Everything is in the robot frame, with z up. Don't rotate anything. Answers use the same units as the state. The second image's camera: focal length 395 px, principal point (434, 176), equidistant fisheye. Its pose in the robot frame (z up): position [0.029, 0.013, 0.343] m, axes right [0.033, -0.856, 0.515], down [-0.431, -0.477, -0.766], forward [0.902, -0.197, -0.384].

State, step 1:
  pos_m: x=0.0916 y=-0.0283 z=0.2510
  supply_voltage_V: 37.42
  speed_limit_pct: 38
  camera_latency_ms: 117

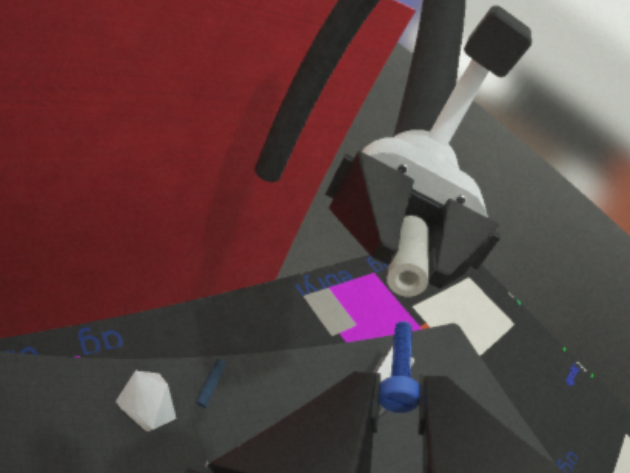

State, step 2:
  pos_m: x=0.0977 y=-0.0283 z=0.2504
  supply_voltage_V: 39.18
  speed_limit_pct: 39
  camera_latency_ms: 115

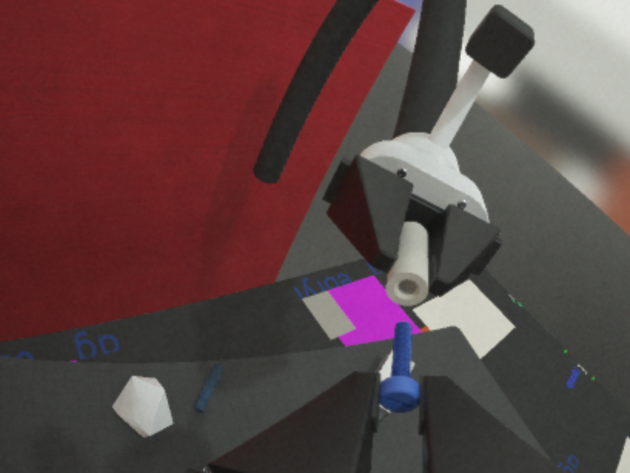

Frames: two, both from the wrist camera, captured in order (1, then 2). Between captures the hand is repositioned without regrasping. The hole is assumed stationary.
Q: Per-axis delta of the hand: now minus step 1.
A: x=0.0061 y=0.0000 z=-0.0006
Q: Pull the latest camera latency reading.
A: 115 ms
